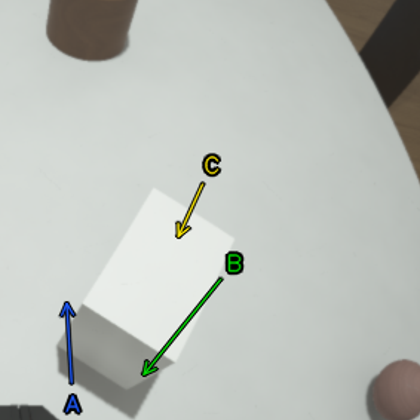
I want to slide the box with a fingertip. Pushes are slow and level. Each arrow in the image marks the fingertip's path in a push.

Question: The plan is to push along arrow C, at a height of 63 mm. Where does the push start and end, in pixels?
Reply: From [202, 183] to [178, 236]

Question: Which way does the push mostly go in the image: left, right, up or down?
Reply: down

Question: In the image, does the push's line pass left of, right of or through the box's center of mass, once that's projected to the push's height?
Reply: Through it

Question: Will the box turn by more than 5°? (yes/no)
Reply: no
